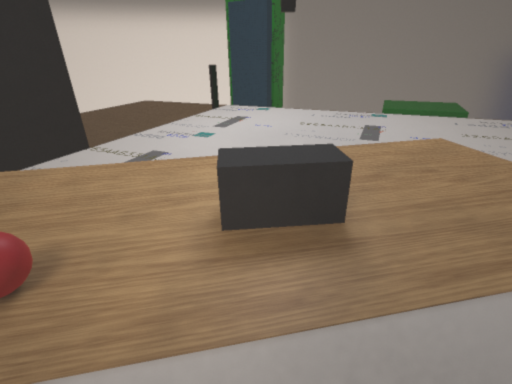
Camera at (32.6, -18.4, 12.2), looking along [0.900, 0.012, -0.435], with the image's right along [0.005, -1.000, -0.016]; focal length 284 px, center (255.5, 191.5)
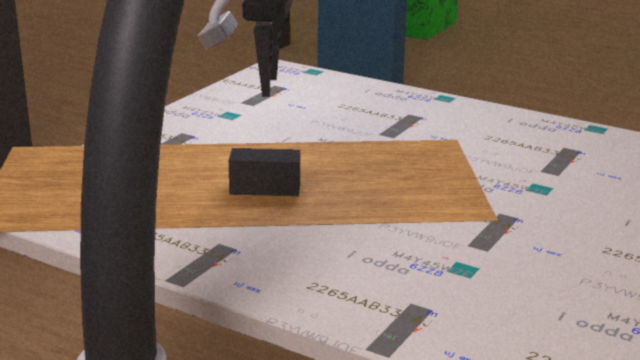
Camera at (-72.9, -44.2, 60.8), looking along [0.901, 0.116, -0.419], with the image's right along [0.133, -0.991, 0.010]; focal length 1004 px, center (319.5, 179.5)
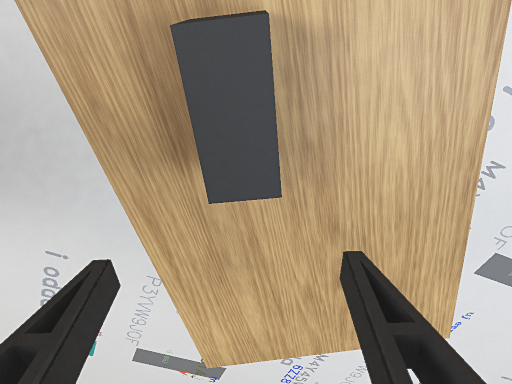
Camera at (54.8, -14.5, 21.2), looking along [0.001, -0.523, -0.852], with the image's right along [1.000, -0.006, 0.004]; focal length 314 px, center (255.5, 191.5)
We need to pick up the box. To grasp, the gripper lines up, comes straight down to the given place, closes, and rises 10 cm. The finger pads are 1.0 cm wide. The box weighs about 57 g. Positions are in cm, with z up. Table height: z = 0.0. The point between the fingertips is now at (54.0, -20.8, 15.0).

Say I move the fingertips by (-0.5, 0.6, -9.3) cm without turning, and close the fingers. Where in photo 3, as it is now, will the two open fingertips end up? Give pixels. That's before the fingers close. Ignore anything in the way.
(171, 131) and (291, 126)

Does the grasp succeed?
No

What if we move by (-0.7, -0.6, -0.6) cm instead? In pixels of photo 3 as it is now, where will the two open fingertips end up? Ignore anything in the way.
(105, 272) and (312, 265)

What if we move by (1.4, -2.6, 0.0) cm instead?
(180, 331) and (375, 325)

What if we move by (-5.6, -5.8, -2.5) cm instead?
(40, 326) and (180, 322)

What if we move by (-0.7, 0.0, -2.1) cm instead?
(118, 225) and (304, 219)

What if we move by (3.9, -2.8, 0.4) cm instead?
(257, 345) and (457, 339)

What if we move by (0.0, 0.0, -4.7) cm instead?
(159, 187) and (313, 181)

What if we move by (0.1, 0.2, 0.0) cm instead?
(120, 268) and (347, 261)
